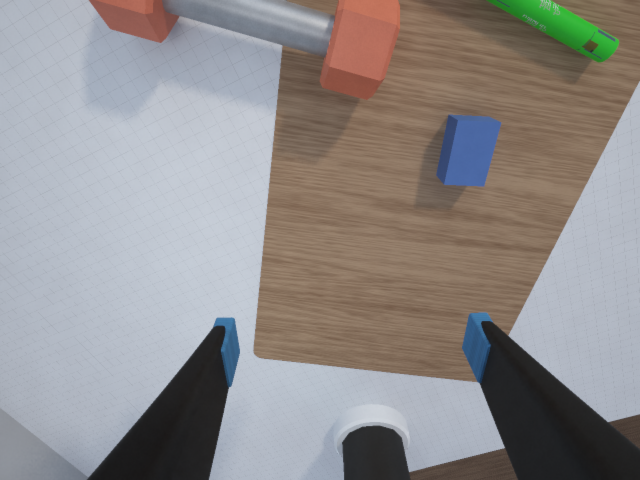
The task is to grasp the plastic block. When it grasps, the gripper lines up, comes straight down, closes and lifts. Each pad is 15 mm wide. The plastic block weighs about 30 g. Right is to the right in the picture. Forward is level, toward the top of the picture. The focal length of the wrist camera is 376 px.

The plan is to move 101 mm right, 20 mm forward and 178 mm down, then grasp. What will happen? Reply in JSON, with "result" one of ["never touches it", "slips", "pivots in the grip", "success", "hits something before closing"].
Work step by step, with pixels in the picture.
Open fingertips: (409, 155) and (522, 153)
Their height above the table: 8 mm
Way in: clear.
The fingers overlap it by 14 mm from their tips.
Width at the pads: 31 mm
Once gripped, the pads press on it head-on.
Weight: about 30 g
Center of mass: (466, 150), 4 mm horizontally from the middle of where it's gripped
The pads can hold that.
Answer: {"result": "success"}

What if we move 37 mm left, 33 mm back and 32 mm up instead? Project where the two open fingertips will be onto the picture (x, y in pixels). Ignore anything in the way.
(125, 469) and (373, 465)

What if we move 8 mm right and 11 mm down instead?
(262, 316) and (475, 312)

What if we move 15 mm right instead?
(276, 335) and (503, 330)

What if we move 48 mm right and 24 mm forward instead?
(367, 282) and (614, 277)

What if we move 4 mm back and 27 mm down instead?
(250, 299) and (442, 296)

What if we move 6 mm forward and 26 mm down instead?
(247, 282) and (447, 279)

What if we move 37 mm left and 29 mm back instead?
(158, 387) and (365, 384)

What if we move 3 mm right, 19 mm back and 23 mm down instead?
(258, 331) and (446, 328)
